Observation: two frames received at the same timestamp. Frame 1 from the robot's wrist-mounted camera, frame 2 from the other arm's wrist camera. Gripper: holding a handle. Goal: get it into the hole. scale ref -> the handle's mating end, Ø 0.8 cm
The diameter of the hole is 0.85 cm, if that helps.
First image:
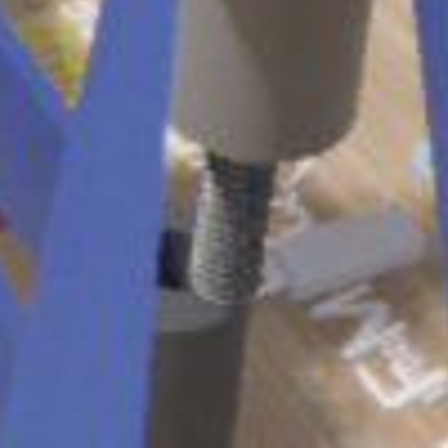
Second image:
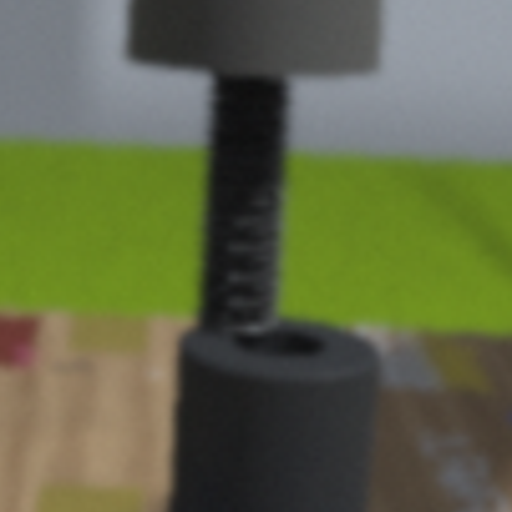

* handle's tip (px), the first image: (224, 277)
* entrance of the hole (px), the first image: (173, 259)
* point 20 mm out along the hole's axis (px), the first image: (191, 97)
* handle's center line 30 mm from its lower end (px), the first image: (260, 33)
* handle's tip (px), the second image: (236, 322)
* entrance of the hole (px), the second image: (279, 343)
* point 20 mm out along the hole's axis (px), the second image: (295, 121)
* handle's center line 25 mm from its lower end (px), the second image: (252, 51)
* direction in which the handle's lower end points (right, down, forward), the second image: [-0.04, 0.97, 0.23]
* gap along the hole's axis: 0.3 mm
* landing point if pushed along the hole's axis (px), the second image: (236, 325)
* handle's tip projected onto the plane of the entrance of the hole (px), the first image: (224, 279)
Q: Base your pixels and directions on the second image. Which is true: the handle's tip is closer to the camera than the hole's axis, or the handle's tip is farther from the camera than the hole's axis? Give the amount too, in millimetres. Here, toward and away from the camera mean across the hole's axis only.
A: farther, 4.6 mm
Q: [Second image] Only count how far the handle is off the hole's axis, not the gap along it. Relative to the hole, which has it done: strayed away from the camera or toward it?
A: away
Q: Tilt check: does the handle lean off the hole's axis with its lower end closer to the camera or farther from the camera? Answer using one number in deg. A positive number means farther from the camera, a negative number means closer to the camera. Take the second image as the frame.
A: -1.5
